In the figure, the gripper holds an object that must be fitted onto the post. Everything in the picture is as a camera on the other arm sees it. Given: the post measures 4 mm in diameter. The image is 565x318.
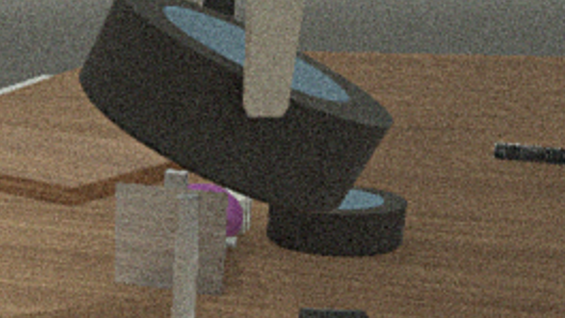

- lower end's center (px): (207, 138)
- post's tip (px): (189, 195)
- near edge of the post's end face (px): (189, 197)
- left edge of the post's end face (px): (177, 194)
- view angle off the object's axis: 77 degrees
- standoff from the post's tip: 11.4 mm
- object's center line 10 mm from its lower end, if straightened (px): (210, 74)
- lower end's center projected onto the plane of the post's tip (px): (203, 207)
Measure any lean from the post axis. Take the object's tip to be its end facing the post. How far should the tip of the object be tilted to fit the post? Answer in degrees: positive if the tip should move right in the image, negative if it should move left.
+25°
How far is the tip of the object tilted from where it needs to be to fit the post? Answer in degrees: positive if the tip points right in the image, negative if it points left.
-25°
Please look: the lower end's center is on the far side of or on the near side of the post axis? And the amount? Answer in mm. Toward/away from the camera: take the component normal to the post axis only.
near side, 8.8 mm
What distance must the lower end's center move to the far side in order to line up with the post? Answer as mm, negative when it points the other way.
8.8
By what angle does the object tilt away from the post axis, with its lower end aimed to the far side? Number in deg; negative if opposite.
5
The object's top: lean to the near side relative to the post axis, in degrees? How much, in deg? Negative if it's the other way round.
5
